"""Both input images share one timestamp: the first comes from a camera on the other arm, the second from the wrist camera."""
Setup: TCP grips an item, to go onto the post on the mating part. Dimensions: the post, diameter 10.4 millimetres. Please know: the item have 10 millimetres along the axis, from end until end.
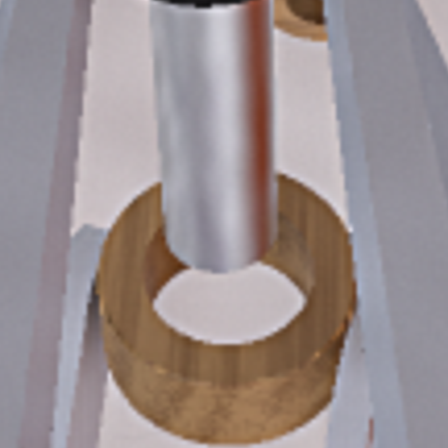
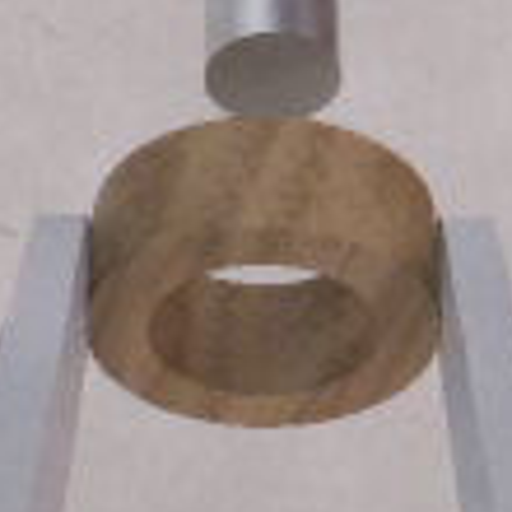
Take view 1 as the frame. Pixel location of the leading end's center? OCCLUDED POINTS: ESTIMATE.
[228, 268]

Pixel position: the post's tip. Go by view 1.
[220, 225]

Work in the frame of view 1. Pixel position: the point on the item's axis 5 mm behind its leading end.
[229, 300]

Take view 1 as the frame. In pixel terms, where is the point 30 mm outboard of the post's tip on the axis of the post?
[229, 424]

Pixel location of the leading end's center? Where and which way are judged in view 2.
[264, 220]

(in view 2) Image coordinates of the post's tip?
[273, 78]

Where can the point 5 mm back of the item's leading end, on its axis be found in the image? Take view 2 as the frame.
[263, 277]

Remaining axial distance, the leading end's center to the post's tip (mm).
10.6 mm

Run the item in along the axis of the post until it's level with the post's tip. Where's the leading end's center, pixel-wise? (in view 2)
[262, 109]

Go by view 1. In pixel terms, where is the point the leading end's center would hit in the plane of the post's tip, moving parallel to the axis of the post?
[225, 194]

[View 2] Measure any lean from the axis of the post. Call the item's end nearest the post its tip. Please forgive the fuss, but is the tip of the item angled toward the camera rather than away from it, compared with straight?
Yes

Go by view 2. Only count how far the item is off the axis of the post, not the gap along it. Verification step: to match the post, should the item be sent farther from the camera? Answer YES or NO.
NO

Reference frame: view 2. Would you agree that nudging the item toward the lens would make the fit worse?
No

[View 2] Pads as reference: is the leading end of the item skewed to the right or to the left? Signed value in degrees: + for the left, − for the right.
0
